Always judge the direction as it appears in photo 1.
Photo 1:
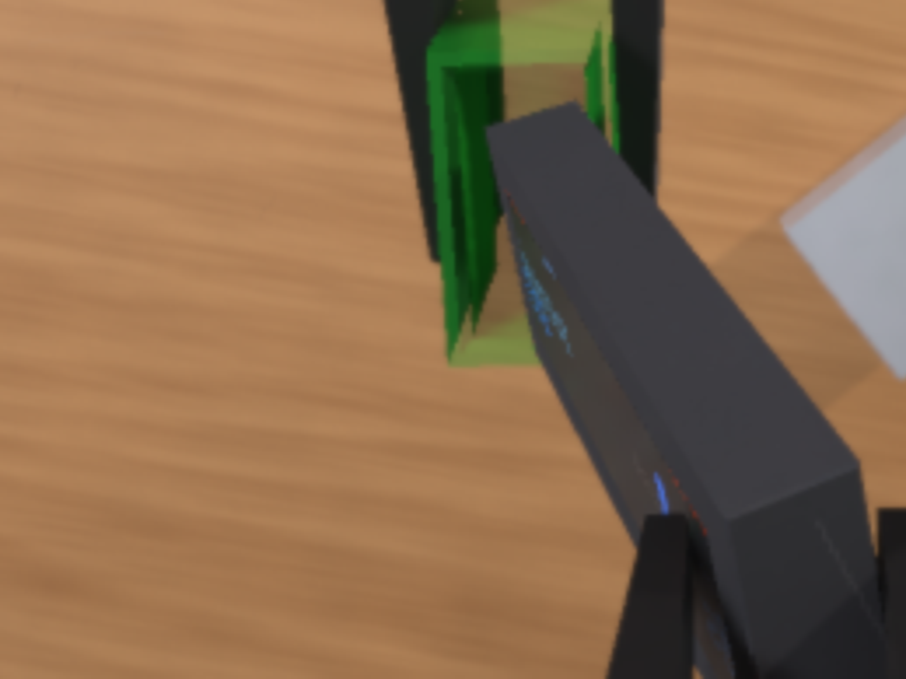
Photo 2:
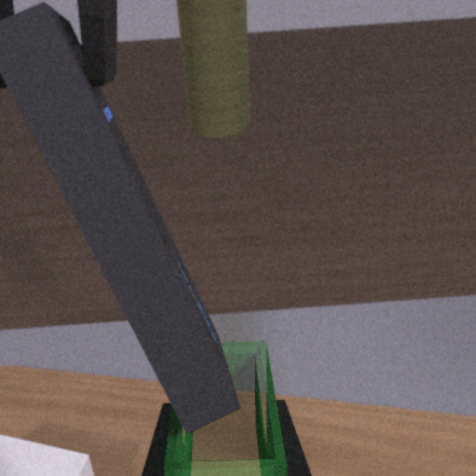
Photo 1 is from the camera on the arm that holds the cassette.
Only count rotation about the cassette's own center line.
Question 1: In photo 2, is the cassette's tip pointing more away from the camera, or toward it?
away
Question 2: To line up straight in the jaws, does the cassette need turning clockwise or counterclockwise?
clockwise
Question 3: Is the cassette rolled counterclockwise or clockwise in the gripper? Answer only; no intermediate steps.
counterclockwise
